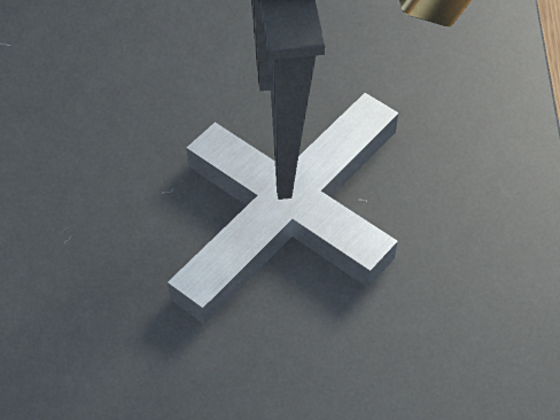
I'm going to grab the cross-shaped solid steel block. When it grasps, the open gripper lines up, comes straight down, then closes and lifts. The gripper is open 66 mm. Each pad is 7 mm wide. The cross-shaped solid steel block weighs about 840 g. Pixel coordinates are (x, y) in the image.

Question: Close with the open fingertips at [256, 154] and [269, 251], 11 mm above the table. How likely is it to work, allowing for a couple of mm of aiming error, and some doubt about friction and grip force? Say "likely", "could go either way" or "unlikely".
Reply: unlikely
